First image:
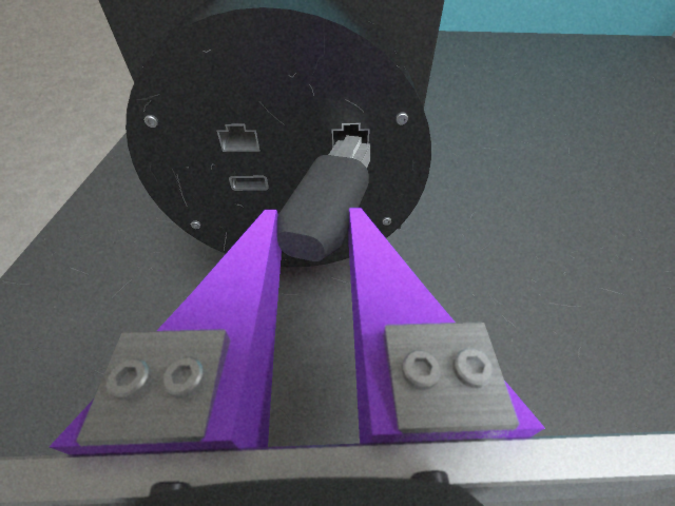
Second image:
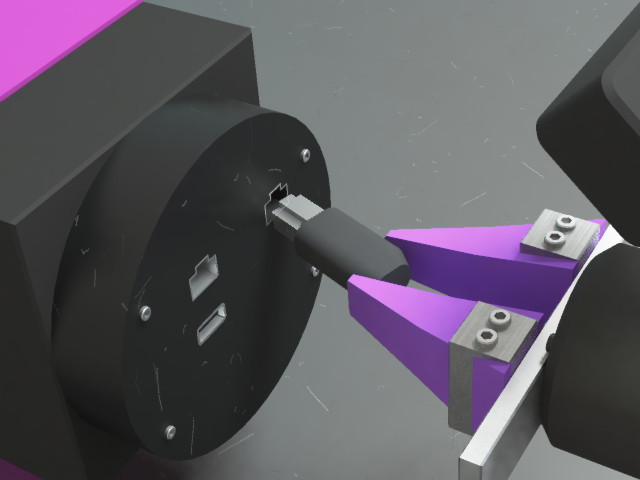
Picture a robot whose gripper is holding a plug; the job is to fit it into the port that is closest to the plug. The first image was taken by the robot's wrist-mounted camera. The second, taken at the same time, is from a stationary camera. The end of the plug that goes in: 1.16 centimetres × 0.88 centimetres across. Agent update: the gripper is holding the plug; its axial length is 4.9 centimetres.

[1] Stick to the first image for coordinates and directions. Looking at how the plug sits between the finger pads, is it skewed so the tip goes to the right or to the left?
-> right

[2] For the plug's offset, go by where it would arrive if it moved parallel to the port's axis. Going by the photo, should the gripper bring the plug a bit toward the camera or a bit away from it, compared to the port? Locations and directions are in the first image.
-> A bit toward the camera, 3 mm.

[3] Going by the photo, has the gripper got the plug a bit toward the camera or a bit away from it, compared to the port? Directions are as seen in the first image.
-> A bit away from the camera, 3 mm.

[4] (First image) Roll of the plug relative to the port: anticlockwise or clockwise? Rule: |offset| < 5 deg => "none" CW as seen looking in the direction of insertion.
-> none

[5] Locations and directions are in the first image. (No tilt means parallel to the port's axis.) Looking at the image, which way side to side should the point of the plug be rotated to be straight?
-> Left

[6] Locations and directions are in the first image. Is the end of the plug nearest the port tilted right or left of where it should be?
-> right

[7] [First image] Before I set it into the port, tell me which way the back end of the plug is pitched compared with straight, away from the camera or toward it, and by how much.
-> Toward the camera by 5°
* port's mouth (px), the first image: (350, 139)
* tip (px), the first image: (354, 150)
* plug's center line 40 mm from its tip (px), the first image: (313, 223)
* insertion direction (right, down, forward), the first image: [-0.04, -0.75, 0.66]
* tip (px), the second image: (287, 211)
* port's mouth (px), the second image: (276, 204)
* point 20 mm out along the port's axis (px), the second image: (332, 222)
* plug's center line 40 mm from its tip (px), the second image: (371, 268)
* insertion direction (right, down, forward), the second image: [-0.85, -0.28, 0.44]
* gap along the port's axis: 3 mm
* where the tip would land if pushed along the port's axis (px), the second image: (279, 208)
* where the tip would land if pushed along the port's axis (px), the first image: (353, 146)

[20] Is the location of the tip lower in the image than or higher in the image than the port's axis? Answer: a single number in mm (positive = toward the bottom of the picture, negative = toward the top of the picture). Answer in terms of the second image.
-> +1

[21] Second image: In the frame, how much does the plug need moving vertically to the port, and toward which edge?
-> 1 mm, toward the top edge
